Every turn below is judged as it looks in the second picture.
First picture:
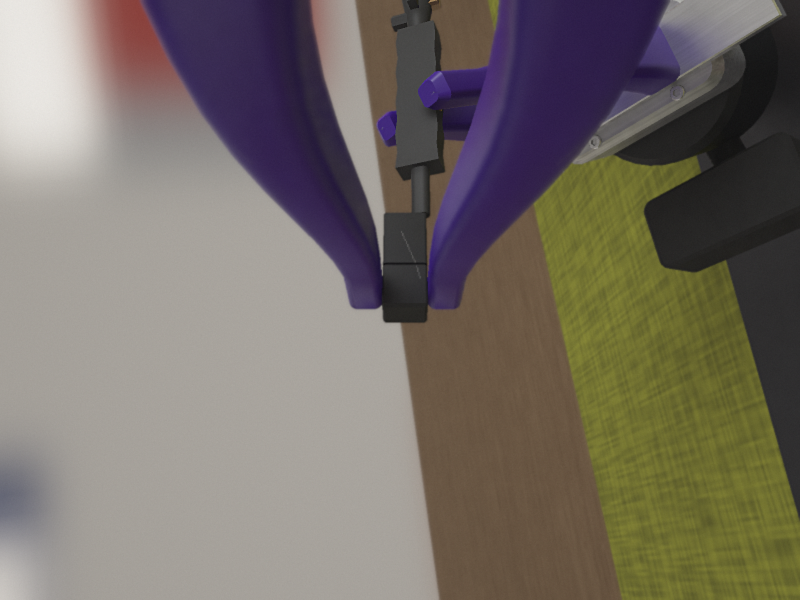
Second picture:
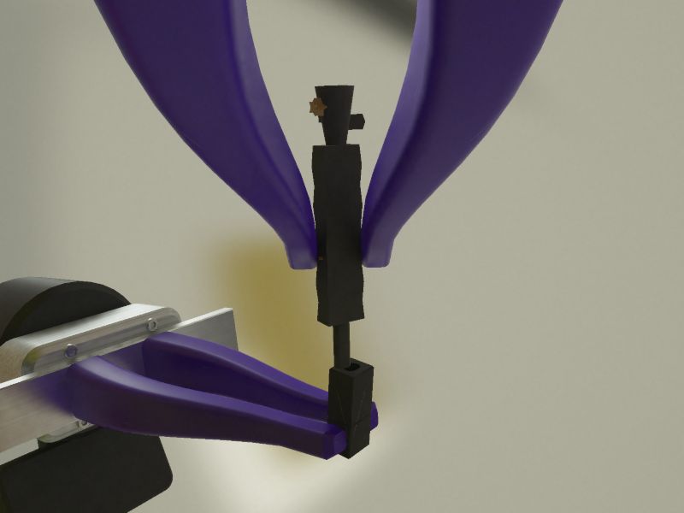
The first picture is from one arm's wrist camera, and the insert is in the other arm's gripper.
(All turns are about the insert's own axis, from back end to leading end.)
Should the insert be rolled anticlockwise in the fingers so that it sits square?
No
